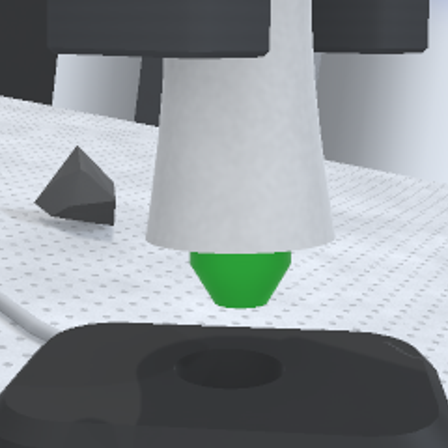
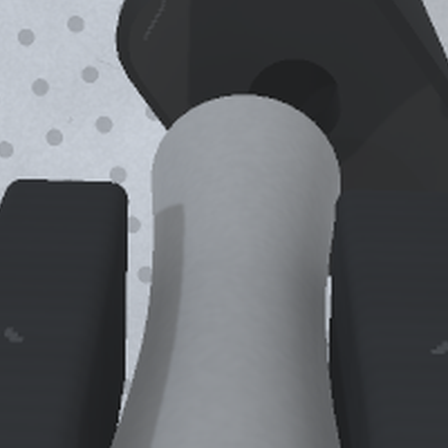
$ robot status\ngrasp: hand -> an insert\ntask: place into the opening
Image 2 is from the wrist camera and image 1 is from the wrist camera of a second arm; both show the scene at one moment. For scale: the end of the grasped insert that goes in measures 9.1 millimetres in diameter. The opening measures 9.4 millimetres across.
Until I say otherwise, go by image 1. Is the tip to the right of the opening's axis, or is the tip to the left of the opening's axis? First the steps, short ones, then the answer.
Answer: Tip at x=240, y=302, opening at x=229, y=367
Gap along the axis ≈ 4.2 mm
Pushed straight in, it lands at x=240, y=347
Its miss has a component of 11.1 px to the right
Scale that way ≈ 11.43 px/mm
Offset = 11.1 / 11.43 = 1.0 mm
Answer: right
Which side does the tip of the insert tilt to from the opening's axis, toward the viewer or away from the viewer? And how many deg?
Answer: toward, 3°
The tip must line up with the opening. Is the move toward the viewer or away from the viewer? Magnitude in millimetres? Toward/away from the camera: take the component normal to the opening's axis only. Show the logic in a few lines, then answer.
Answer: Image 1: tip at x=240, y=302, opening at x=229, y=367
Image 2: tip at x=247, y=147, opening at x=294, y=104
Let g be the gap along the axis, d the offset away from image 1's camera, and s the offset to the right in image 1
s ≈ 1.0 mm
In image 1 it looks 5.7 mm out along the axis: 0.94 g + 0.35 d = 5.7
In image 2 it looks -4.7 mm across the axis (right is positive): -0.83 d - 0.55 s = -4.7
Solving: g = 4.2 mm, d = 5.0 mm
Answer: toward, 5.0 mm
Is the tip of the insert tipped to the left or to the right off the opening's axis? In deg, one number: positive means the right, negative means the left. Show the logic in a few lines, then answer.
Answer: Tip at x=240, y=302
20 mm back along its center line: x=238, y=79
If it were straight, that would be at x=243, y=79
The difference has a component of 4.5 px to the left
At about 11.29 px/mm, that's 4.5 / 11.29 = 0.4 mm
Its back end leans asin(0.4 / 20) = 1° that way, so its tip points to the right
Answer: 1
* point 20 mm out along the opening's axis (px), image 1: x=231, y=133
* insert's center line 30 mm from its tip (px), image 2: x=232, y=378
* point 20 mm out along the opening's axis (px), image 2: x=303, y=213
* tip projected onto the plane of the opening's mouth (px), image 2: x=247, y=127
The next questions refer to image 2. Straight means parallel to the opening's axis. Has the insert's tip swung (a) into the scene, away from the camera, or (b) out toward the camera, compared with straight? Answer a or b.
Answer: b
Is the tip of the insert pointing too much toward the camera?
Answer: Yes
